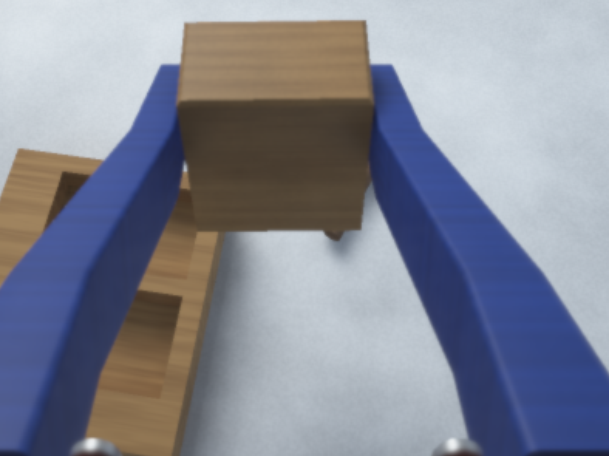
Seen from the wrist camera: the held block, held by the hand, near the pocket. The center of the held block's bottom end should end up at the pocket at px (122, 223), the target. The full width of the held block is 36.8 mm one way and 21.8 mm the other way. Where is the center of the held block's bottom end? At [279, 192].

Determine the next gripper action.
Swing the held block's rear end 6° towards the camera, pivoting on its lower end. Twist it 9° clockwise, as seen from its rear end. Shift the held block 39.4 mm left and 13.9 mm away from the camera. Then guide it straight in.
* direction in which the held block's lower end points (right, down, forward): [0.02, 0.66, 0.75]
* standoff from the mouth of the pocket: 29.3 mm
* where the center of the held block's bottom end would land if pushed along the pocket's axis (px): [278, 243]
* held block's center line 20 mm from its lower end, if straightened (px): [279, 149]
